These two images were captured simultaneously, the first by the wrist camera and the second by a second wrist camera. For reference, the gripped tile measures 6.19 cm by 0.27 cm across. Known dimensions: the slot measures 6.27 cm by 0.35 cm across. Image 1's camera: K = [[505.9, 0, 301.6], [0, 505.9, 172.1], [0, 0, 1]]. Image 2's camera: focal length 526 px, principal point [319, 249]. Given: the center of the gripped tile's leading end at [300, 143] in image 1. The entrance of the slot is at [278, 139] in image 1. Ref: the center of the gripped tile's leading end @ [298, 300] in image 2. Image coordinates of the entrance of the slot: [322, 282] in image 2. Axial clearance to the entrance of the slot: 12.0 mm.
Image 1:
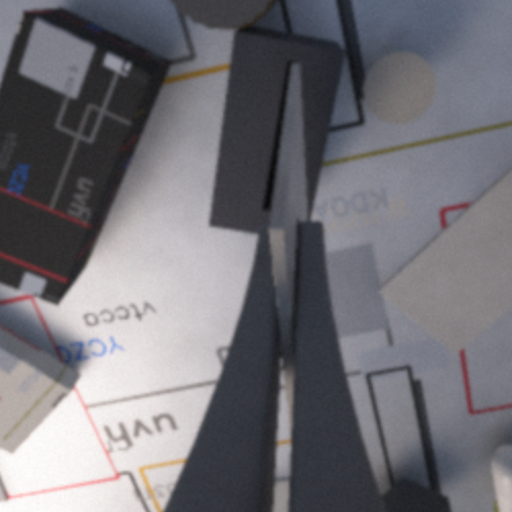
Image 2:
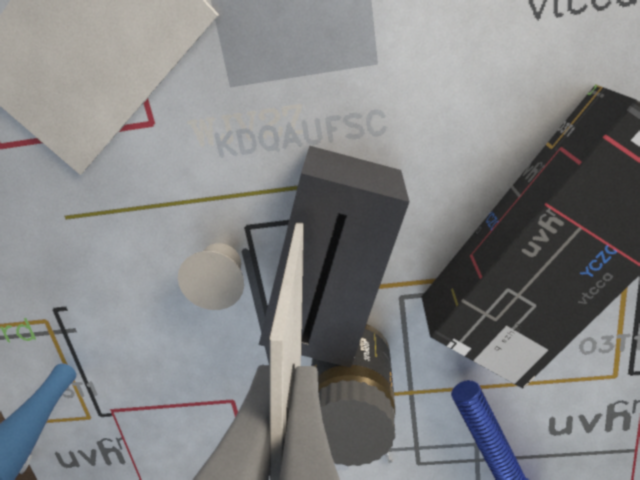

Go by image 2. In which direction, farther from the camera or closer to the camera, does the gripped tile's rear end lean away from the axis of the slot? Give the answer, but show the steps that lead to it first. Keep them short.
If it were straight, the gripped tile would be seen about 32° from end-on
It's seen about 22° from end-on
Its rear end leans 32 - 22 = 10° closer to the camera, so its leading end points farther from the camera
Answer: closer

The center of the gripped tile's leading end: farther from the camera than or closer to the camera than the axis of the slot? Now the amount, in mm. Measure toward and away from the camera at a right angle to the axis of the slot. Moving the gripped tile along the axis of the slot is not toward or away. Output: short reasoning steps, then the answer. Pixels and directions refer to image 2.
Image 2: leading end at [298, 300], slot at [322, 282]
Image 1: leading end at [300, 143], slot at [278, 139]
Let g be the gap along the axis, d the offset away from image 2's camera, and s the offset to the right in image 2
s ≈ -8.4 mm
In image 2 it looks 7.8 mm out along the axis: 0.49 g + 0.87 d + 0.03 s = 7.8
In image 1 it looks 0.6 mm out along the axis: 0.28 g - 0.96 d + 0.05 s = 0.6
Solving: g = 12.1 mm, d = 2.5 mm
Answer: 2.5 mm farther

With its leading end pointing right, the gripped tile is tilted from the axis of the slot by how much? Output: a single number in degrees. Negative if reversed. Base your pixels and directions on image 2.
-2

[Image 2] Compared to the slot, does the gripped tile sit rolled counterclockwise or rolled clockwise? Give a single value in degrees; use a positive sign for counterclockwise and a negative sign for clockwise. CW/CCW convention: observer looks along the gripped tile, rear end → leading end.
13

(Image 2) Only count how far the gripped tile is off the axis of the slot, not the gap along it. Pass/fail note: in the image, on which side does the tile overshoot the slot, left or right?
Left
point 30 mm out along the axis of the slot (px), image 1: [275, 164]
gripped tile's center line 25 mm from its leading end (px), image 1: [298, 176]
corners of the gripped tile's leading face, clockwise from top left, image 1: [291, 63], [299, 62], [307, 211], [300, 212]
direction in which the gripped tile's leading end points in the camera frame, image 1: [0.02, -0.49, 0.87]
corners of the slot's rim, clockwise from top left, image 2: [338, 213], [346, 215], [308, 344], [300, 342]
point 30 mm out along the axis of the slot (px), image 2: [317, 324]
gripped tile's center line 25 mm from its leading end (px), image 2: [294, 327]
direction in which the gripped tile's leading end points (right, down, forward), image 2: [0.01, -0.28, 0.96]
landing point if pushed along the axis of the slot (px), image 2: [301, 285]
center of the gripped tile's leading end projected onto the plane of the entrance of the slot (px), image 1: [300, 134]
